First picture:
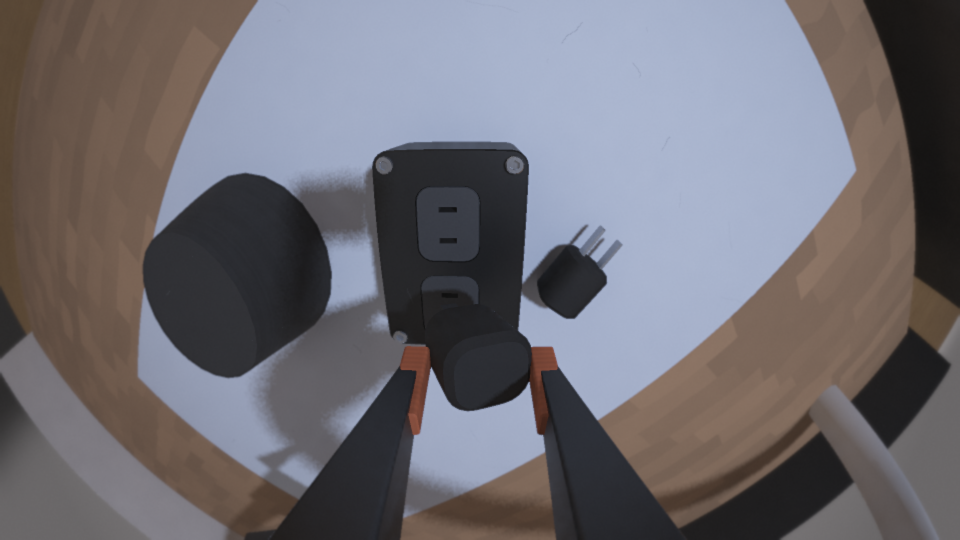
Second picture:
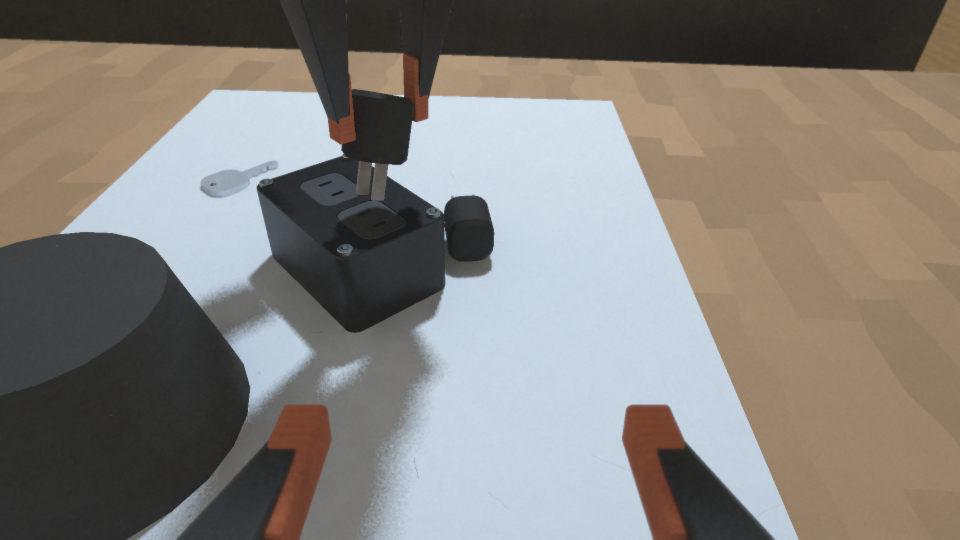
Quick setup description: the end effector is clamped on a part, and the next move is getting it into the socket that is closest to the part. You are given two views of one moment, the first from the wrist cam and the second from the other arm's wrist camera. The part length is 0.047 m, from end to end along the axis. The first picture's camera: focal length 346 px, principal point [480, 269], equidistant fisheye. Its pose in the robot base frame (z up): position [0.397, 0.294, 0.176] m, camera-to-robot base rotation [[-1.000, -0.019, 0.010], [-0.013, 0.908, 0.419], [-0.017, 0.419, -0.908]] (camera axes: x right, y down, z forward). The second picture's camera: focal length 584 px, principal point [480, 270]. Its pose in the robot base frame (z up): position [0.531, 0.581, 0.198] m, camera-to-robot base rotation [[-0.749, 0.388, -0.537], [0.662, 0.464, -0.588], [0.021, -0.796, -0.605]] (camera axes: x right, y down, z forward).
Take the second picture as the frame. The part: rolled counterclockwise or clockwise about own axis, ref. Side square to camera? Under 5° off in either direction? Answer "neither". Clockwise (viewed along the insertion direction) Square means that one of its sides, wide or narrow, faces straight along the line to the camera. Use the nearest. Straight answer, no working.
Counterclockwise

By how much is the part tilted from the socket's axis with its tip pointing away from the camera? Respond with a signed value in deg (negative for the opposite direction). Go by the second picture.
-20.9

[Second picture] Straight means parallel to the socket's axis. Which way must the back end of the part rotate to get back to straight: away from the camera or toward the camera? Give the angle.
Toward the camera, 20.9°

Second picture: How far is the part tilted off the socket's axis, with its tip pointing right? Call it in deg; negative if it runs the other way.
-12.4

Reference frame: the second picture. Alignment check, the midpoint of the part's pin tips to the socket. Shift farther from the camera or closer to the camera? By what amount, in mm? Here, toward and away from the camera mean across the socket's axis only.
Closer, 0.9 mm

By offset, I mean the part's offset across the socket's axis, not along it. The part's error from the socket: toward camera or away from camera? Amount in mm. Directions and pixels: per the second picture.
Away from camera, 0.9 mm.
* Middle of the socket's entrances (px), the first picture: [450, 308]
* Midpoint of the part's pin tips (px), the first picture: [448, 320]
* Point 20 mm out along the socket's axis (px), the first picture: [445, 335]
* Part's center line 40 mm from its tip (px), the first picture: [483, 365]
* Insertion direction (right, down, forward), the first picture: [0.02, -0.42, 0.91]
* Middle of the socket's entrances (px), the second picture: [371, 218]
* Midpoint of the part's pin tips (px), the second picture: [369, 198]
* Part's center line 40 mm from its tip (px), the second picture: [379, 110]
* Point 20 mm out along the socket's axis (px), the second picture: [367, 181]
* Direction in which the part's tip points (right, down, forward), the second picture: [-0.16, 0.96, 0.24]
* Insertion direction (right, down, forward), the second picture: [-0.02, 0.80, 0.60]
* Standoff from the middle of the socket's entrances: 10.7 mm
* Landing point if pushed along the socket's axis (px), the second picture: [371, 217]
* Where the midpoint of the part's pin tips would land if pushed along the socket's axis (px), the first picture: [451, 306]
